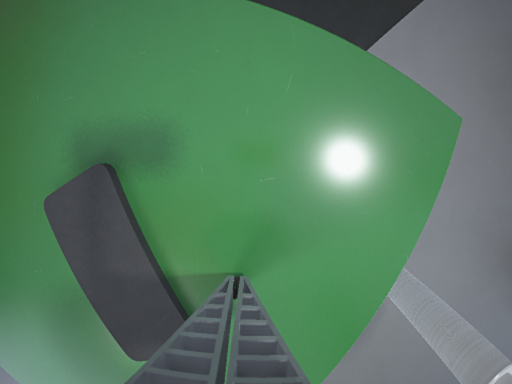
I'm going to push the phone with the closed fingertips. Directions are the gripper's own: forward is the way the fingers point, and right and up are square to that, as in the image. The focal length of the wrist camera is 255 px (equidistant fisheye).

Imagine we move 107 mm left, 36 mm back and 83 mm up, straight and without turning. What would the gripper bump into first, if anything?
Nothing

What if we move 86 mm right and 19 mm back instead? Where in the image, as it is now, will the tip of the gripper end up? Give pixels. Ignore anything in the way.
(364, 294)

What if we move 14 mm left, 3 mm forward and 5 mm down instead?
(219, 284)

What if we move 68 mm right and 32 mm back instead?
(344, 308)
